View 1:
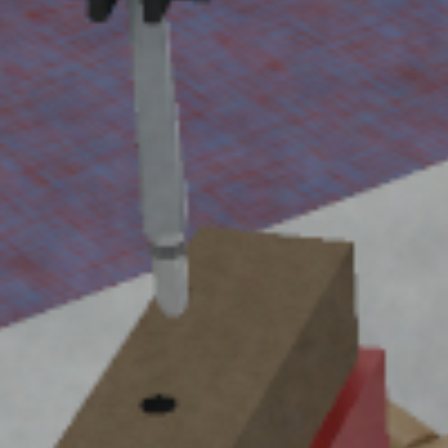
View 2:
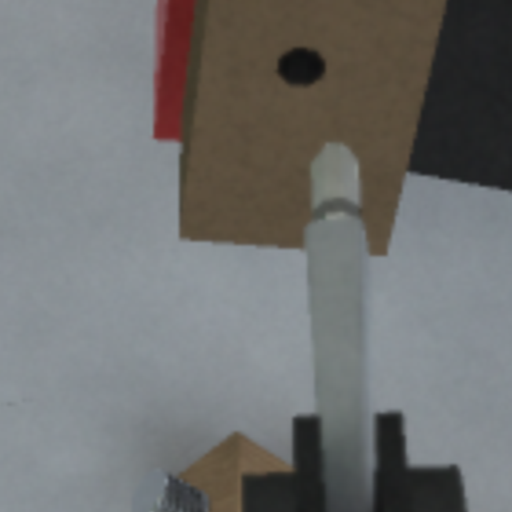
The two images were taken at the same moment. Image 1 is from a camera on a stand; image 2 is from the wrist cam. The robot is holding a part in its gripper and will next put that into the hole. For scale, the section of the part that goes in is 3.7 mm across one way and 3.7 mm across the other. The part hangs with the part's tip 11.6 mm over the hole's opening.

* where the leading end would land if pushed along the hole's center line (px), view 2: (330, 57)

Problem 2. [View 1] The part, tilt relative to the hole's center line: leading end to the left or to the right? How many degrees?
0°
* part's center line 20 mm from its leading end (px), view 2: (341, 330)
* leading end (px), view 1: (174, 311)
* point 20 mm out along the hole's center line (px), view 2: (305, 233)
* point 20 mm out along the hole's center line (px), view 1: (143, 247)
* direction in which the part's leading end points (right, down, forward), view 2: [-0.01, -0.83, 0.56]
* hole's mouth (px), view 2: (301, 67)
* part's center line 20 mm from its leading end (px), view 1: (159, 147)
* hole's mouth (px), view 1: (158, 404)
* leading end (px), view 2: (334, 151)

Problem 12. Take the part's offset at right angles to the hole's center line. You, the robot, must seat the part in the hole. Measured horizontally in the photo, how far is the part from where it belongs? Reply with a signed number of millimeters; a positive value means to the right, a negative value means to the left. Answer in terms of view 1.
+2.7 mm

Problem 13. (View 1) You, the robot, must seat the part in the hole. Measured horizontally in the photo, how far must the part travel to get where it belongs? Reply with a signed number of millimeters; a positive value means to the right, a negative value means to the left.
-2.7 mm
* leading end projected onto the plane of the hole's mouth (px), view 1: (182, 401)
